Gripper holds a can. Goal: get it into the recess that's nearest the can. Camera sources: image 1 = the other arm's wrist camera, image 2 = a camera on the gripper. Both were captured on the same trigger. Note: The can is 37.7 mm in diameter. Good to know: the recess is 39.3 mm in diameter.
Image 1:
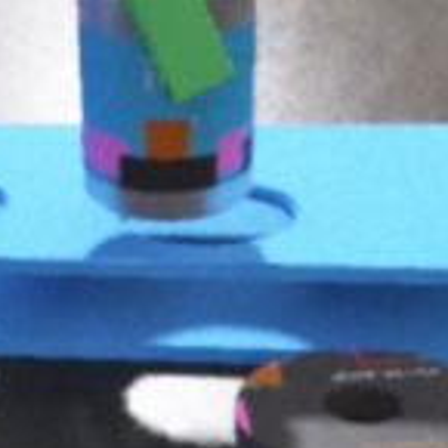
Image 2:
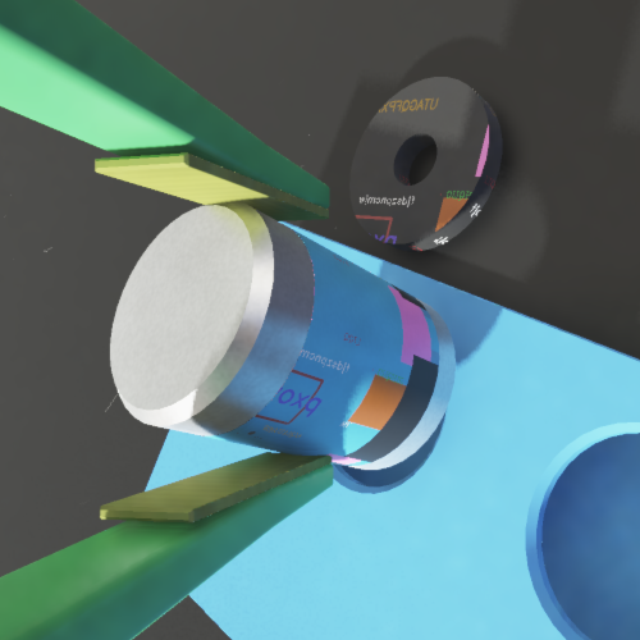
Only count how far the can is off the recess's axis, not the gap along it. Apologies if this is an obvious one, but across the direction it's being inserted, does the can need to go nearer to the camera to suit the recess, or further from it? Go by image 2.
further
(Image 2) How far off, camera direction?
9.5 mm too close to the camera.
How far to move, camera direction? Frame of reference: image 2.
9.5 mm away from the camera.
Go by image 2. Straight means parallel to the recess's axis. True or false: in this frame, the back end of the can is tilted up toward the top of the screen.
True
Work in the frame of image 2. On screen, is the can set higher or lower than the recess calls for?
higher
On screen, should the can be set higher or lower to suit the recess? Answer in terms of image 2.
lower
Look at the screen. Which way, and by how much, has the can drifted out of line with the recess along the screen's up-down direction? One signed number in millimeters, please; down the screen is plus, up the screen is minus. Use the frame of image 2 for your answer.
-4.3 mm
